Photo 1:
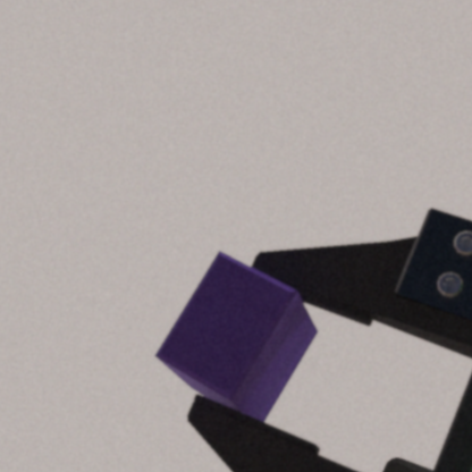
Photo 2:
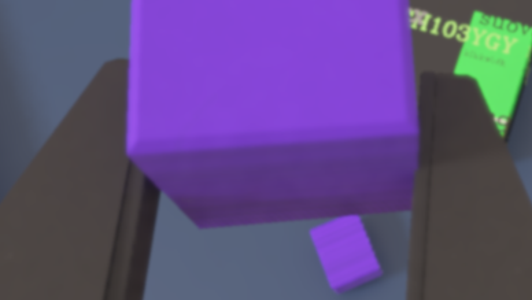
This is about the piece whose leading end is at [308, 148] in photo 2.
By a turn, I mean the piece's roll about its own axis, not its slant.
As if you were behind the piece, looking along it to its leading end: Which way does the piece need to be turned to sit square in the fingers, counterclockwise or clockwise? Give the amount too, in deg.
clockwise, 8°
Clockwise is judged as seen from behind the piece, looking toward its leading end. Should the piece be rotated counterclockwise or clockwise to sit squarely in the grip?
clockwise
